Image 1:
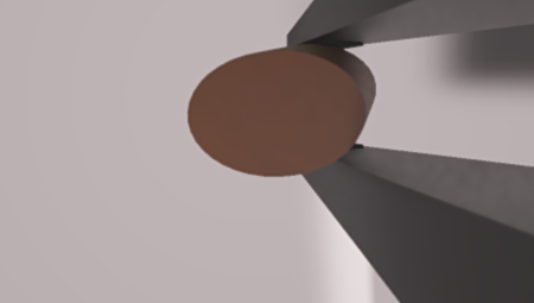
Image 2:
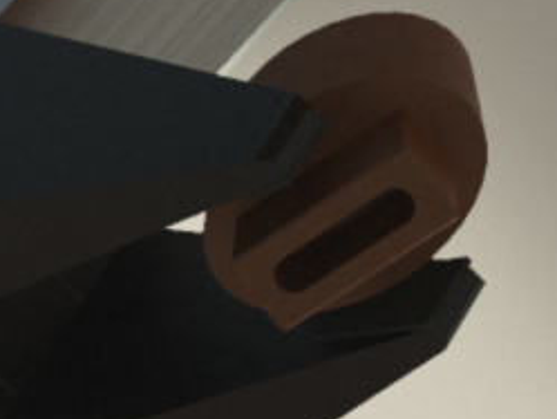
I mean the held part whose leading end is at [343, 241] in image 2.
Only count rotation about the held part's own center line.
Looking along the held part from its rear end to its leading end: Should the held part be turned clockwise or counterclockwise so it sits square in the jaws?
clockwise
